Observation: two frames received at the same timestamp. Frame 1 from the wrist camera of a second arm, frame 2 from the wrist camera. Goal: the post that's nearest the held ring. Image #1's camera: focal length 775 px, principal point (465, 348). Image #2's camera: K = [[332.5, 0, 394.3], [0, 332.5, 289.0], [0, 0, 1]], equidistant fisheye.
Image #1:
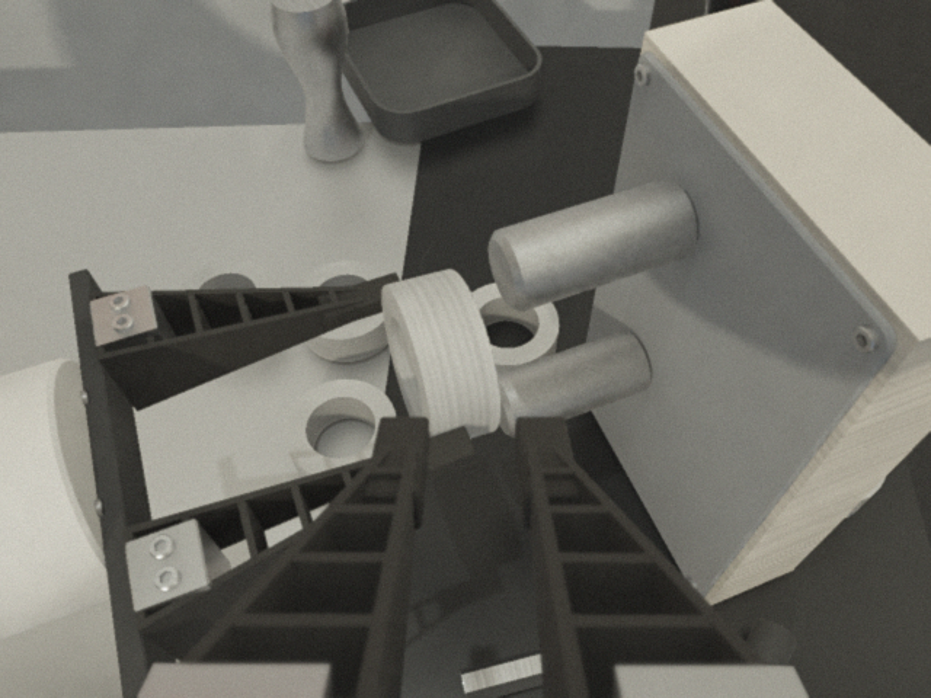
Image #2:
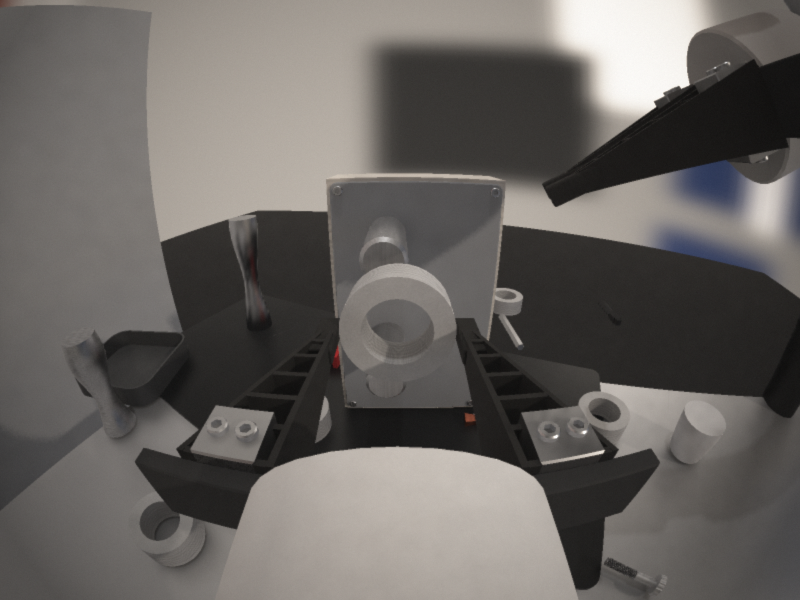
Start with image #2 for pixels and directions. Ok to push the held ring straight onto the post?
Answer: Not yet. Tilt the held ring's tail end 3° away from the camera, pivoting on its leading end. Shift the held ring 8.5 mm left and 21.1 mm toward the camera. Then slide it straight on.
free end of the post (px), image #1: (501, 273)
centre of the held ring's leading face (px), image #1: (470, 350)
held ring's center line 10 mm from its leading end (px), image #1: (438, 359)
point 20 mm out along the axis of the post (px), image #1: (435, 294)
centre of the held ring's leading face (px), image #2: (398, 314)
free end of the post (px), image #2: (383, 261)
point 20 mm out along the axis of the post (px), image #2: (381, 276)
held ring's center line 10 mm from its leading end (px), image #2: (398, 323)
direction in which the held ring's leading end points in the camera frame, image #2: [0.04, -0.34, 0.94]
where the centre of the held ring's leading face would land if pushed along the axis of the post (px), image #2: (398, 302)
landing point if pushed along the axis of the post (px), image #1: (510, 337)
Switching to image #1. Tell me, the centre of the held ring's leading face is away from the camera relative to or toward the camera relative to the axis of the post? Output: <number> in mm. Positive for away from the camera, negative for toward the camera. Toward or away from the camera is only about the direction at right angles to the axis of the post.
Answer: 13.5
